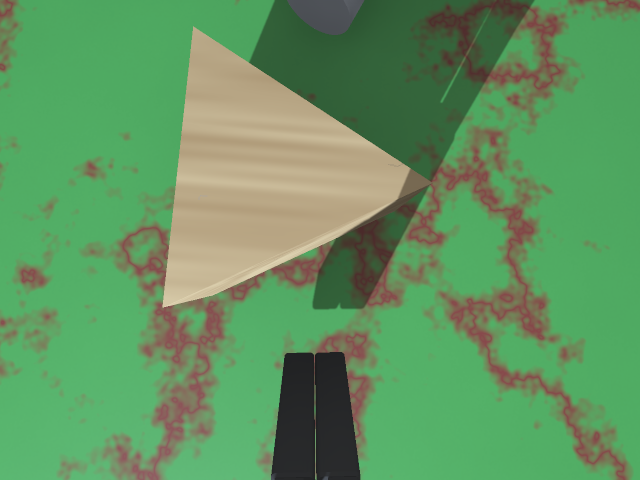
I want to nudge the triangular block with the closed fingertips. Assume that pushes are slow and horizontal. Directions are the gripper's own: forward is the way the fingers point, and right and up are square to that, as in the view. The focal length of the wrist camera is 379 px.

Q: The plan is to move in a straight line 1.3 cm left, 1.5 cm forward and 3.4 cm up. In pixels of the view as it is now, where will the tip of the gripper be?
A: [265, 224]

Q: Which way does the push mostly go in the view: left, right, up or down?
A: up

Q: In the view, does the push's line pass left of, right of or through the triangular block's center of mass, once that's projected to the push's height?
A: Left of it

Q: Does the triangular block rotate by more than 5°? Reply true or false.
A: true

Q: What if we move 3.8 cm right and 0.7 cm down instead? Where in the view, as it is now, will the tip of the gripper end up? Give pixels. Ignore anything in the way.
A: [456, 383]

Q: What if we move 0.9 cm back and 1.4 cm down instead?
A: [315, 430]
